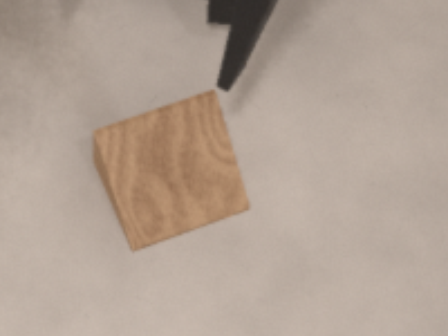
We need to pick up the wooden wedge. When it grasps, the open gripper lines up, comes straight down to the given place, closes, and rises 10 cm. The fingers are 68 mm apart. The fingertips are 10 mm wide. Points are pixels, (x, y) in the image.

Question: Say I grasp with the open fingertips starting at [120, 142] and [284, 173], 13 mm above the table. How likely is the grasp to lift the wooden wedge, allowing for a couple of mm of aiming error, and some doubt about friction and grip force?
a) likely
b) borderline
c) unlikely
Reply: c
